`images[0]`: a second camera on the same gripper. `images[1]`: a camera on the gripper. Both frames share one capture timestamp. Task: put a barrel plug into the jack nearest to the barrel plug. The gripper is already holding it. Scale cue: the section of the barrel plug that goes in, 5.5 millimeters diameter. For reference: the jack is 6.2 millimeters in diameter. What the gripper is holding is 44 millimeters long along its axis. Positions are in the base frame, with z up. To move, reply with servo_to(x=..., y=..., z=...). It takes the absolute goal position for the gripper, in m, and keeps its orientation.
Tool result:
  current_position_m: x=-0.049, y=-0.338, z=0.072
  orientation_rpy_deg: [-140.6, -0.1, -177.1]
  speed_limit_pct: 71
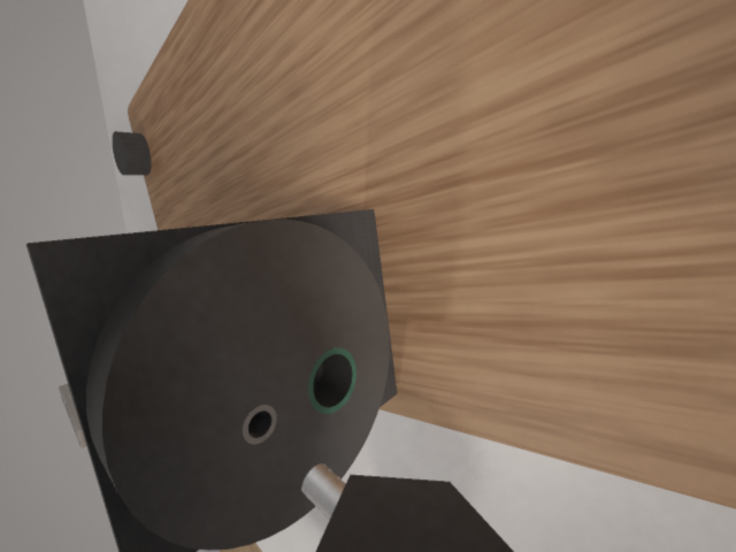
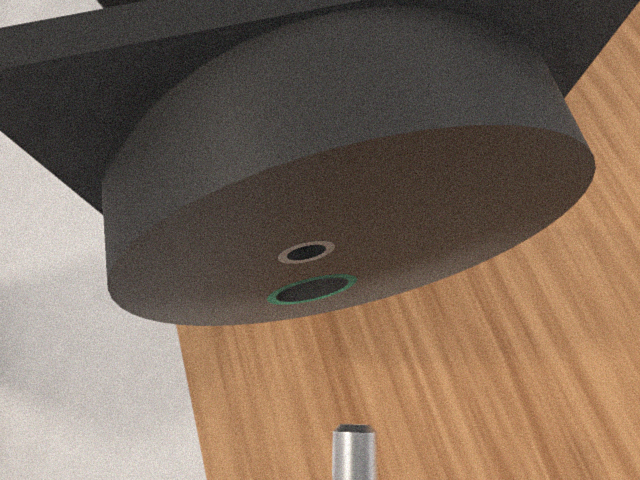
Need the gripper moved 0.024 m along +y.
servo_to(x=-0.049, y=-0.314, z=0.072)
